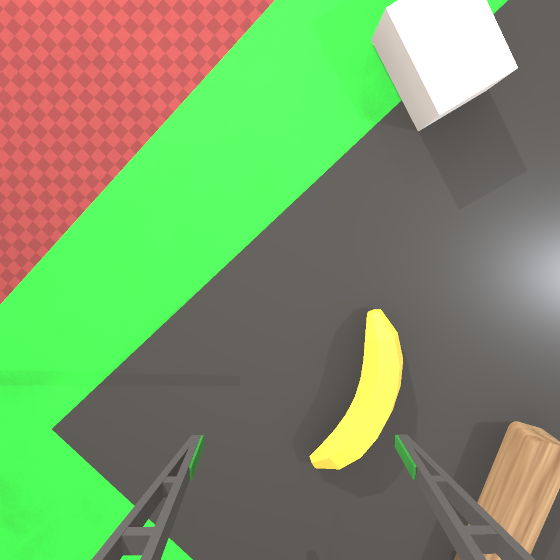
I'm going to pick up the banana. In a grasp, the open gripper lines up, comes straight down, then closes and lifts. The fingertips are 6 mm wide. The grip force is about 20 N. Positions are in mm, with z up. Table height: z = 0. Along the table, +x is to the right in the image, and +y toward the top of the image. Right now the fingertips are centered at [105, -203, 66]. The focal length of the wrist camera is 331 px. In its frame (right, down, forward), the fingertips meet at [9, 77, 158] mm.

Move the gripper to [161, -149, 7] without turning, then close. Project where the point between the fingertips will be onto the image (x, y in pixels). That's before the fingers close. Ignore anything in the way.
[382, 304]

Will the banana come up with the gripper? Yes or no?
No
